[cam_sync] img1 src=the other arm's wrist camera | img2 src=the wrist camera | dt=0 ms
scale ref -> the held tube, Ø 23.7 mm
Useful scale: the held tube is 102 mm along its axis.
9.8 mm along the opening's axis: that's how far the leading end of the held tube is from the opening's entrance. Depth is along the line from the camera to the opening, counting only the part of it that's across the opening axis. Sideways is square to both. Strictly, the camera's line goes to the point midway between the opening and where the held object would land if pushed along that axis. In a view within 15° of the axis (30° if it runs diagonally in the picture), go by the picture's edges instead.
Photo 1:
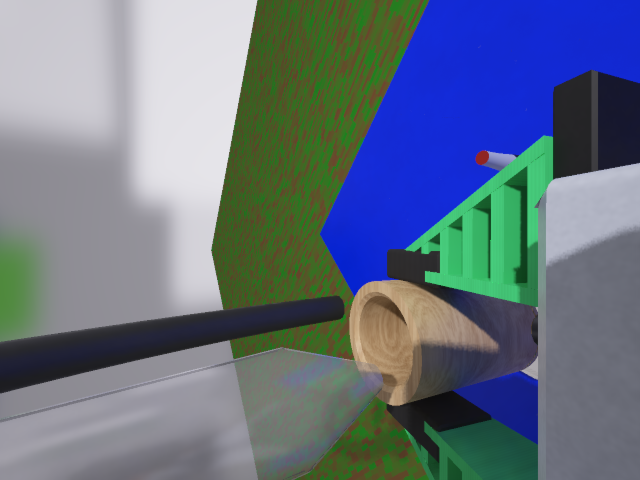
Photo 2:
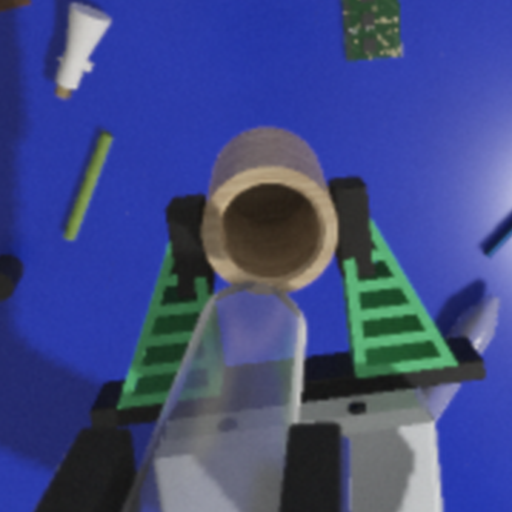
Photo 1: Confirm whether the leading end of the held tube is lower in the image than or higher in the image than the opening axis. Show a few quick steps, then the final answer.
Tip at [375, 376], opening at [379, 340]
Gap along the axis ≈ 9.8 mm
Pushed straight in, it lands at [407, 369]
Its miss has a component of 34.3 px down in the image
Scale that way ≈ 3.98 px/mm
Offset = 34.3 / 3.98 = 8.6 mm
Answer: Lower
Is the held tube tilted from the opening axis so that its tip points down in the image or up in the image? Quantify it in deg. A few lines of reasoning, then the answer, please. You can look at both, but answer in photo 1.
Tip at [375, 376]
50 mm back along its center line: [134, 459]
If it were straight, that would be at [132, 431]
The difference has a component of 30.5 px down in the image
At about 6.87 px/mm, that's 30.5 / 6.87 = 4.4 mm
Its rear end leans asin(4.4 / 50) = 5° that way, so its tip points up in the image
Answer: Up, 5°
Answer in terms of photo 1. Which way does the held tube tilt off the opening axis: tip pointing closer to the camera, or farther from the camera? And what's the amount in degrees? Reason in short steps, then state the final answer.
If it were straight, the held tube would be seen about 58° from end-on
It's seen about 61° from end-on
Its rear end leans 61 - 58 = 3° farther from the camera, so its tip points closer to the camera
Answer: Closer, 3°
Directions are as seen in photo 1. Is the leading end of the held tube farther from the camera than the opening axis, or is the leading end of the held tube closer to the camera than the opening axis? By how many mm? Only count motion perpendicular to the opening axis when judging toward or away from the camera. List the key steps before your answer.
Photo 1: tip at [375, 376], opening at [379, 340]
Photo 2: tip at [261, 294], opening at [270, 232]
Let g be the gap along the axis, d the offset away from photo 1's camera, and s the offset downward in photo 1
s ≈ 8.6 mm
In photo 1 it looks 2.6 mm out along the axis: 0.83 g + 0.56 d - 0.03 s = 2.6
In photo 2 it looks 14.8 mm out along the axis: 0.32 g - 0.83 d + 0.45 s = 14.8
Solving: g = 9.8 mm, d = -9.4 mm
Answer: Closer, 9.4 mm
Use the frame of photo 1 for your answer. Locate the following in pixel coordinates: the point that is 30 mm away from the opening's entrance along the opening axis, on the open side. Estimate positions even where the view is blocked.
[280, 356]
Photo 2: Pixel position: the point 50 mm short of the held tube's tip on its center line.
[235, 400]
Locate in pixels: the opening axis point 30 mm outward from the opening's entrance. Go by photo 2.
[273, 277]
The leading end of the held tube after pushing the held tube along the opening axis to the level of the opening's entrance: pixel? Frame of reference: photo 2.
[260, 278]
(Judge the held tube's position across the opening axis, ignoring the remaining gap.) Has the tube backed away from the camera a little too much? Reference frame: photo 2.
Yes
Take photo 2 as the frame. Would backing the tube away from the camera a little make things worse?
Yes
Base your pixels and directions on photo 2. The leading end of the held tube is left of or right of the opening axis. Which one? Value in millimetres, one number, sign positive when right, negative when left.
-2.9
